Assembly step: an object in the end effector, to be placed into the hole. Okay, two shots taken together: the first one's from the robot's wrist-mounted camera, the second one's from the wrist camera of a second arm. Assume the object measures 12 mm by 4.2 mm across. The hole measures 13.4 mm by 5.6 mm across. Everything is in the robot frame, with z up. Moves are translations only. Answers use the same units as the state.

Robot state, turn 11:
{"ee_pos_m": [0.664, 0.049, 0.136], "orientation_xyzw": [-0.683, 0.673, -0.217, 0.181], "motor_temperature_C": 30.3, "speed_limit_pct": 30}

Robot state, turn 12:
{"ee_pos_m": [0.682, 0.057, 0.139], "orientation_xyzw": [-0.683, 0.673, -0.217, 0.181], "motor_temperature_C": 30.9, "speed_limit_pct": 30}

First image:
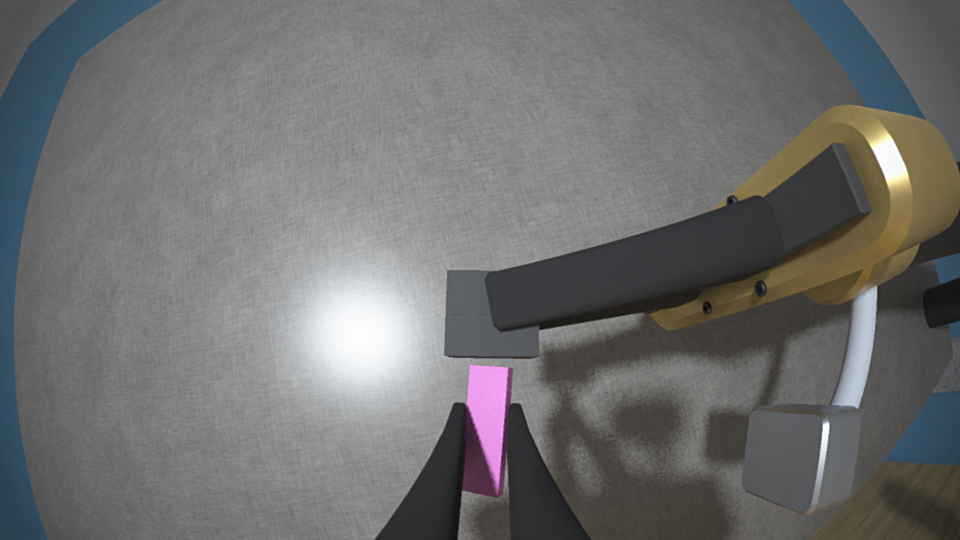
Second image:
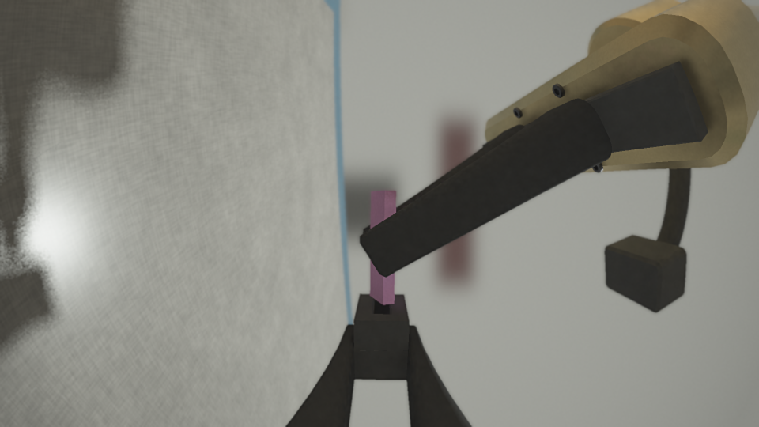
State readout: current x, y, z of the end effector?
[0.682, 0.057, 0.139]

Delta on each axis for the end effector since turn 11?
[0.018, 0.008, 0.003]
